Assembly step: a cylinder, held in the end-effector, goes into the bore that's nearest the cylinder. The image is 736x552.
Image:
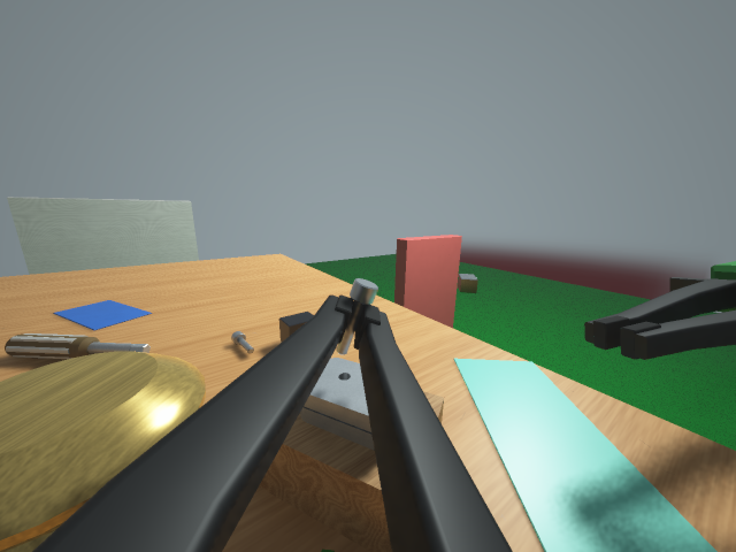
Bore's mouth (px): [344, 376]
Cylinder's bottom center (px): [341, 352]
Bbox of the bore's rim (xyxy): [338, 372, 350, 380]
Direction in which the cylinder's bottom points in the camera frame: [-0.34, 0.91, 0.22]
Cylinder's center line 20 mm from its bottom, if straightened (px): [340, 309]
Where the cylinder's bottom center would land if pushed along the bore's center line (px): [341, 378]
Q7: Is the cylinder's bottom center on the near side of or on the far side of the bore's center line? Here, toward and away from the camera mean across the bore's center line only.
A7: Near side
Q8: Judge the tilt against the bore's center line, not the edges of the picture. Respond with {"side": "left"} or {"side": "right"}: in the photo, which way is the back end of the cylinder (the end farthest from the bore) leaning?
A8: {"side": "right"}
